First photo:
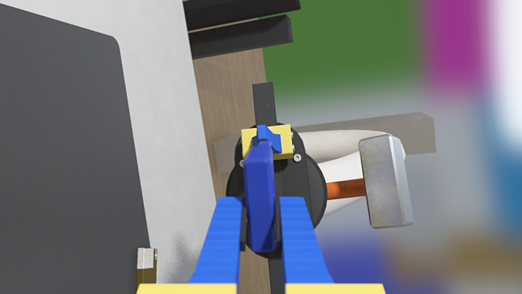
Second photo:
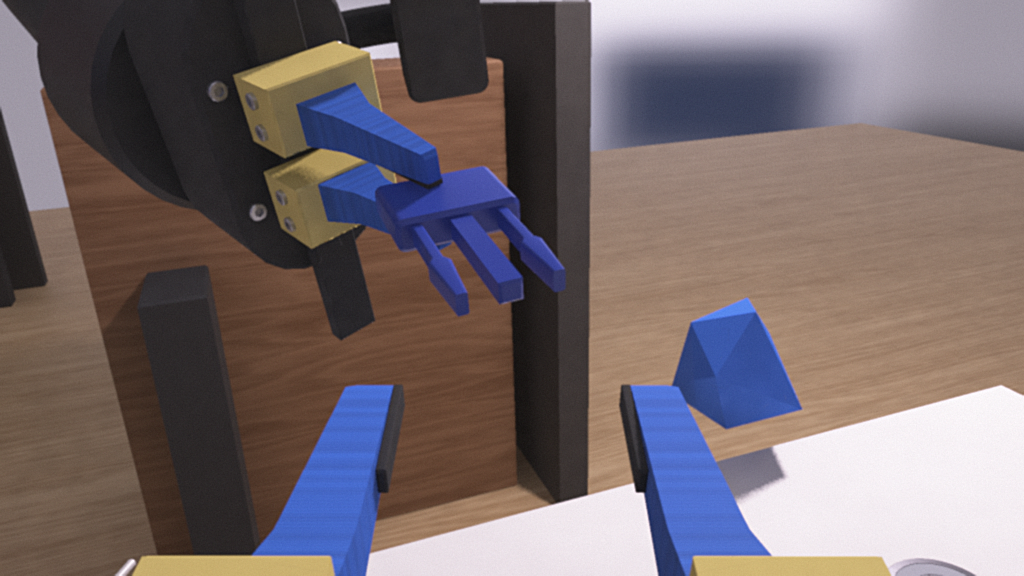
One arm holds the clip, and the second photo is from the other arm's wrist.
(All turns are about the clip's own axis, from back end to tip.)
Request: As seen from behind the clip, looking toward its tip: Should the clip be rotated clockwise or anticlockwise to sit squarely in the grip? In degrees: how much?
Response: 4° clockwise
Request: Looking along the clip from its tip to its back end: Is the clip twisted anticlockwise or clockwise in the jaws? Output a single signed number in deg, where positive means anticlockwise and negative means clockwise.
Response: -4
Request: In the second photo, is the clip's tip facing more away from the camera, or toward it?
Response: toward
